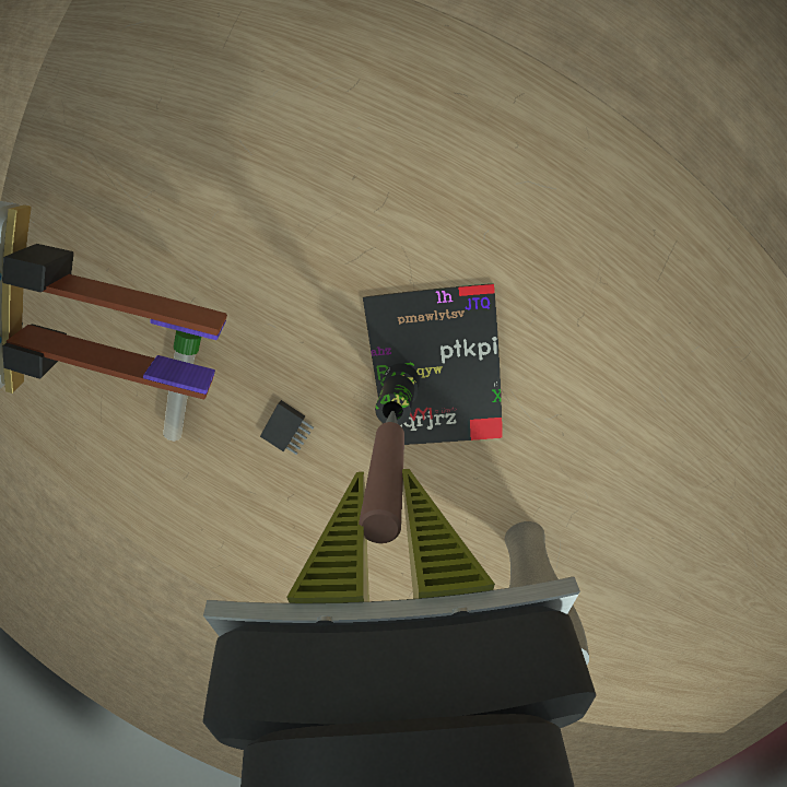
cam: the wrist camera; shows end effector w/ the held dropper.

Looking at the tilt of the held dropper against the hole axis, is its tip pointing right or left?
Left
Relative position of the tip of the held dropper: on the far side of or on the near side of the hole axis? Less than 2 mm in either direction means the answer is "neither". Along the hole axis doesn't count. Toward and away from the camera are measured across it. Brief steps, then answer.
Tip at (392, 412), hole at (392, 410)
Gap along the axis ≈ 0.3 mm
Pushed straight in, it lands at (392, 412)
Its miss has a component of 1.4 px to the far side
Scale that way ≈ 1.73 px/mm
Offset = 1.4 / 1.73 = 0.8 mm
So: neither
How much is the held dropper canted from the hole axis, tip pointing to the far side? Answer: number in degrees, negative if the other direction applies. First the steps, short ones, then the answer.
Tip at (392, 412)
50 mm back along its center line: (388, 455)
If it were straight, that would be at (378, 462)
The difference has a component of 9.5 px to the near side
At about 2.04 px/mm, that's 9.5 / 2.04 = 4.7 mm
Its rear end leans asin(4.7 / 50) = 5° that way, so its tip points to the far side
So: 5
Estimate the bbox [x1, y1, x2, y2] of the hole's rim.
[382, 401, 403, 420]
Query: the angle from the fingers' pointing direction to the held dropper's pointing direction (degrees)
15
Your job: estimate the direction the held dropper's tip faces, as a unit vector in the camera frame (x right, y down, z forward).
[0.04, -0.31, 0.95]
